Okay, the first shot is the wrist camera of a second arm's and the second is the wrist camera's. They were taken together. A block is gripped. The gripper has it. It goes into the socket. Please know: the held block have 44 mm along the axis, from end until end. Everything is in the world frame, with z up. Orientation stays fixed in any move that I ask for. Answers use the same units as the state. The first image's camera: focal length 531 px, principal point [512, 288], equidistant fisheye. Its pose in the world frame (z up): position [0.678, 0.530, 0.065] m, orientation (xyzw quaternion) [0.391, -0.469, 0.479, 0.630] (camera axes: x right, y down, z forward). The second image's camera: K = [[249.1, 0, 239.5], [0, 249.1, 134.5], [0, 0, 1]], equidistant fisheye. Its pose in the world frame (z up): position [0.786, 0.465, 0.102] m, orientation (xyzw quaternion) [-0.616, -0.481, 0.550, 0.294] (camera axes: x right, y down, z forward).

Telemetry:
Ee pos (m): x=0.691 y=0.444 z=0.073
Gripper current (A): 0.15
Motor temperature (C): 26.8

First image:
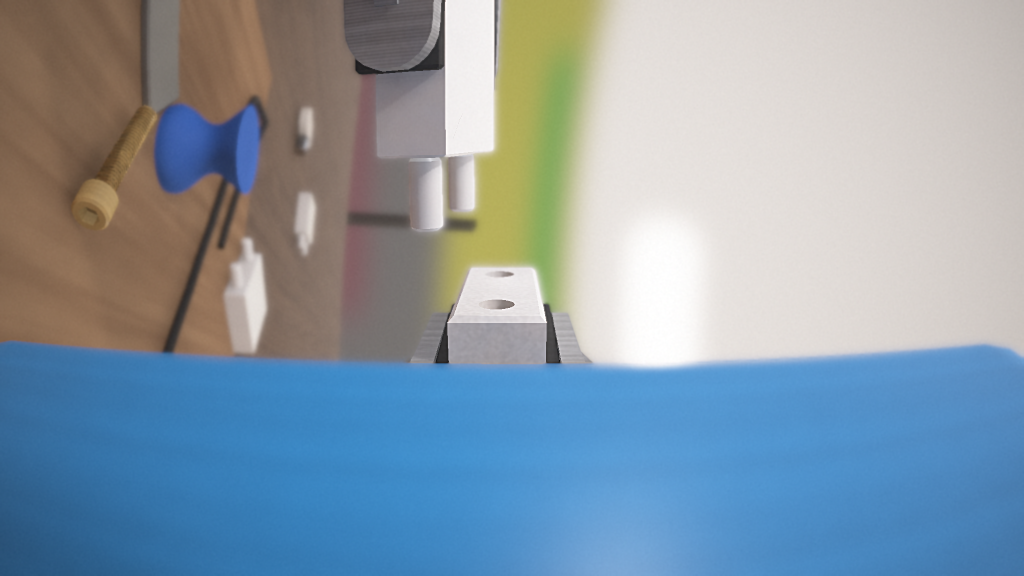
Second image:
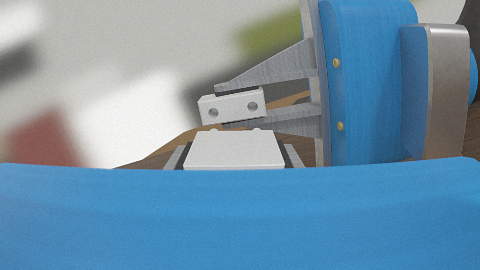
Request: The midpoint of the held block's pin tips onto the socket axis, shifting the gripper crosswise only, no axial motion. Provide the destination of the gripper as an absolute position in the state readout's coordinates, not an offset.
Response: x=0.692 y=0.446 z=0.081

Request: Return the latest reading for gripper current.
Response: 0.15 A

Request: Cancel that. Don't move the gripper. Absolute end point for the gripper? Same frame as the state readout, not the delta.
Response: x=0.691 y=0.444 z=0.073
